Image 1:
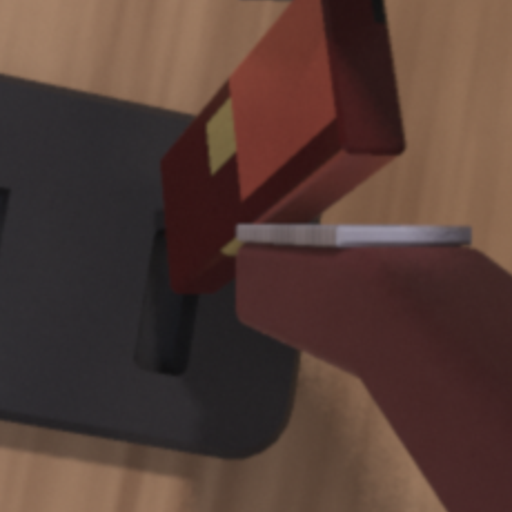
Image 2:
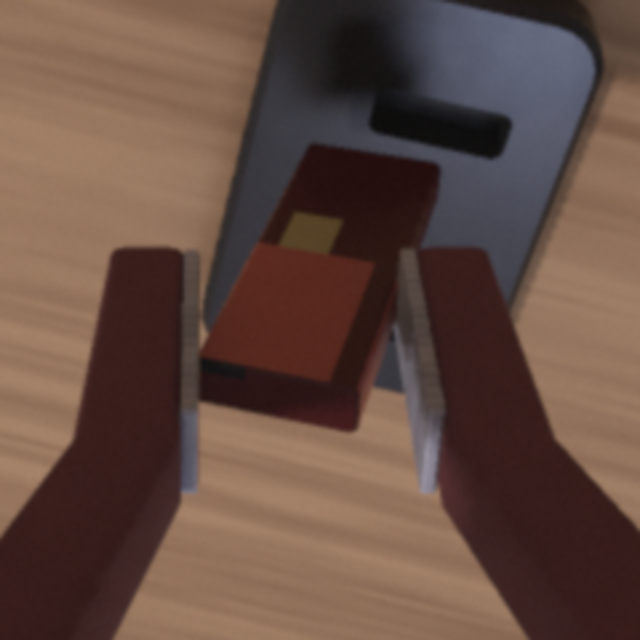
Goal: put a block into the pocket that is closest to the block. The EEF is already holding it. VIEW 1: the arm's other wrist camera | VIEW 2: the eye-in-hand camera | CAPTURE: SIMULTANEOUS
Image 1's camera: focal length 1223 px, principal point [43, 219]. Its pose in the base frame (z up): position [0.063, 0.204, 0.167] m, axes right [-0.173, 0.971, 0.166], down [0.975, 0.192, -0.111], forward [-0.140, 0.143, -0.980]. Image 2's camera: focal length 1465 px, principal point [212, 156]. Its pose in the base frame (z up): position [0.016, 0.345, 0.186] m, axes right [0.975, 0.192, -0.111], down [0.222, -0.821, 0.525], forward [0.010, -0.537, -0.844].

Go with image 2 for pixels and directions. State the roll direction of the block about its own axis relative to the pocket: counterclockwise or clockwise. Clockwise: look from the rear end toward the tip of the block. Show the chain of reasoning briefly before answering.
Across its tip, its midline runs from [310, 160] to [436, 180]
Matched to the pocket, that would run from [312, 150] to [434, 191]
So it's rolled about 11° counterclockwise
Final answer: counterclockwise
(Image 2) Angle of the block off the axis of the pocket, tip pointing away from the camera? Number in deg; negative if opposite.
3
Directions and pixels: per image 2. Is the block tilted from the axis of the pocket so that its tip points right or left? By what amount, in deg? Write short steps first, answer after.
Tip at [373, 170]
30 mm back along its center line: [319, 294]
If it were straight, that would be at [368, 309]
The difference has a component of 49.0 px left
At about 8.67 px/mm, that's 49.0 / 8.67 = 5.7 mm
Its rear end leans asin(5.7 / 30) = 11° that way, so its tip points right
Final answer: 11° right
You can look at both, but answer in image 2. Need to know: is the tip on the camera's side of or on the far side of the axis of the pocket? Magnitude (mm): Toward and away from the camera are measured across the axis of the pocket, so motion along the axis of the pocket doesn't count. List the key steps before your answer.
Image 2: tip at [373, 170], pocket at [440, 124]
Image 1: tip at [187, 224], pocket at [170, 301]
Let g be the gap along the axis, d the offset away from image 2's camera, and s the offset to the right in image 2
s ≈ -9.0 mm
In image 2 it looks 5.7 mm out along the axis: 0.51 g + 0.86 d + 0.04 s = 5.7
In image 1 it looks 3.8 mm out along the axis: 0.27 g - 0.96 d - 0.08 s = 3.8
Solving: g = 11.7 mm, d = 0.1 mm
Final answer: 0.1 mm to the far side
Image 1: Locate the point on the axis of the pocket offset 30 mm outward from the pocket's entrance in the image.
[244, 288]
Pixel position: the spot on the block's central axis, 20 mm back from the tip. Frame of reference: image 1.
[243, 170]
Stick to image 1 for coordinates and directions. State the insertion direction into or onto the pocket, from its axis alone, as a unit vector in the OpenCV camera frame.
[-0.17, 0.11, 0.98]
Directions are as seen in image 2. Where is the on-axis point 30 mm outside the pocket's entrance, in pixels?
[445, 249]
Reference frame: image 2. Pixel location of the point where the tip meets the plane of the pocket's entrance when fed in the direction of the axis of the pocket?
[374, 125]
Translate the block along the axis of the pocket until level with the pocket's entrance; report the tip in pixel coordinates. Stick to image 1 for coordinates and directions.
[163, 234]
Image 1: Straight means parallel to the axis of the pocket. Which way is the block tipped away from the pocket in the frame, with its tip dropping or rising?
dropping
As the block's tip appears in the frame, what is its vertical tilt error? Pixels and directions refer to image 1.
Tip tilted down
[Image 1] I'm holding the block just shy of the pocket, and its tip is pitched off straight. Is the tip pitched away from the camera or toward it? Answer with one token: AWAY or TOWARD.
TOWARD
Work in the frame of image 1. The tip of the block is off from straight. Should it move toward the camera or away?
away
